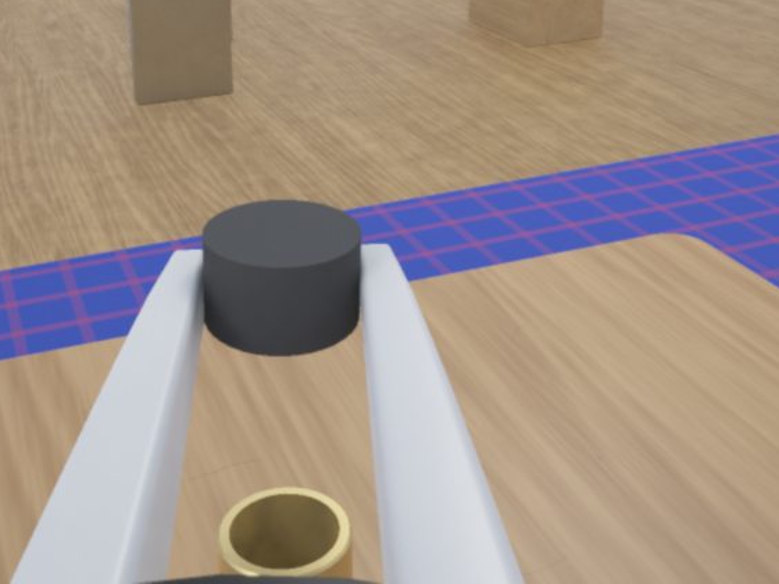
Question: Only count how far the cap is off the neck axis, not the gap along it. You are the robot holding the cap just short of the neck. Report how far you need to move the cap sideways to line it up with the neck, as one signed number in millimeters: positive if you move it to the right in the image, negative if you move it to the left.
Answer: -0.9 mm
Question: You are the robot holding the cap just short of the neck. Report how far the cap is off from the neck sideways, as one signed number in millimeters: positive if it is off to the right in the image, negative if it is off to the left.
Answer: +0.9 mm
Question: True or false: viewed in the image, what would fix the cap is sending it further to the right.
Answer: False
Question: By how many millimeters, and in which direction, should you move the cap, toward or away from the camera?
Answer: 16.6 mm toward the camera
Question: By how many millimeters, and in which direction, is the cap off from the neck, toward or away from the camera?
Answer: 16.6 mm away from the camera
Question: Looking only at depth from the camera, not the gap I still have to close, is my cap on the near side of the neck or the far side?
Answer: It's on the far side.
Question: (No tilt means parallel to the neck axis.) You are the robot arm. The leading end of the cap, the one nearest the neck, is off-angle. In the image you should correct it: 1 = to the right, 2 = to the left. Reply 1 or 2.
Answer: 1
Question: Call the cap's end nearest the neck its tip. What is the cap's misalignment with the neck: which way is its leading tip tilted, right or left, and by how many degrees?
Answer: Left, 2 degrees
